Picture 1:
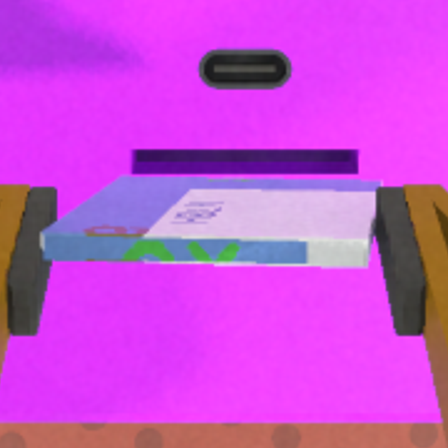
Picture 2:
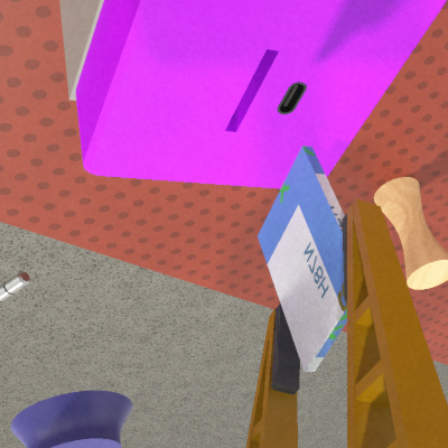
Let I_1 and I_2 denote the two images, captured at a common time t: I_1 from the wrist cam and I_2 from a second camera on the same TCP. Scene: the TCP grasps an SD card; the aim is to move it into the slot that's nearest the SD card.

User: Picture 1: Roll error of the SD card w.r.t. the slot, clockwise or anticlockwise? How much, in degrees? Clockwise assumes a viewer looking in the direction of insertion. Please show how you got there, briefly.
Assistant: Across its leading end, its midline runs from x=121, y=186 to x=381, y=191
Matched to the slot, that would run from x=121, y=186 to x=381, y=191
So it's rolled about 0°
Answer: 0°
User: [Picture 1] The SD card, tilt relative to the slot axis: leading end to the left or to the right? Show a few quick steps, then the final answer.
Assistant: Leading end at x=250, y=189
30 mm back along its center line: x=205, y=245
If it were straight, that would be at x=258, y=238
The difference has a component of 53.1 px to the left
At about 13.55 px/mm, that's 53.1 / 13.55 = 3.9 mm
Its tail end leans asin(3.9 / 30) = 7° that way, so its leading end points to the right
Answer: right
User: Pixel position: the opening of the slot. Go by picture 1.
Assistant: x=245, y=161
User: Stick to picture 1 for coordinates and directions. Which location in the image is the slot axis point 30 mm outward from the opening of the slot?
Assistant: x=250, y=196
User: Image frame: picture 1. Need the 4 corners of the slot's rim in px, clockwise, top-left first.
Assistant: x=131, y=148, x=359, y=148, x=358, y=174, x=131, y=174
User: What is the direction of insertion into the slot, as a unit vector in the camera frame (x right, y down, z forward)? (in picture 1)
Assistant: [0.00, -0.04, 1.00]
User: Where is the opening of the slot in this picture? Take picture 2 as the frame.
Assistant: x=250, y=92
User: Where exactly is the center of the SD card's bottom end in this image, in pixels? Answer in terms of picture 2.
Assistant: x=283, y=192
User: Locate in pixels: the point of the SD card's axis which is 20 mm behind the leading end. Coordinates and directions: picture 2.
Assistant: x=315, y=272
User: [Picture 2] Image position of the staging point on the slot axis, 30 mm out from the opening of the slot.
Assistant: x=285, y=203
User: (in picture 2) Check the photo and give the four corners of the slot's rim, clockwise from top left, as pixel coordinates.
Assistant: x=266, y=49, x=279, y=51, x=236, y=132, x=224, y=130
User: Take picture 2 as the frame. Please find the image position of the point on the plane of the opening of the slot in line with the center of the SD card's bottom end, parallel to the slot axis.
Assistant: x=252, y=93
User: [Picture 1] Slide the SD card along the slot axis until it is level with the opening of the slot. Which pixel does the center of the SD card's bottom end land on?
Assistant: x=245, y=158
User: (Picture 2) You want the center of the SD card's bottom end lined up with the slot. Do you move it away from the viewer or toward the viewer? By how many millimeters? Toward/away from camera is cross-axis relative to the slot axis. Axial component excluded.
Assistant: toward, 0.2 mm
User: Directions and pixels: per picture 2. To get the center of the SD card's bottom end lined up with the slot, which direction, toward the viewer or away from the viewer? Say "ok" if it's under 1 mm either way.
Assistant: ok
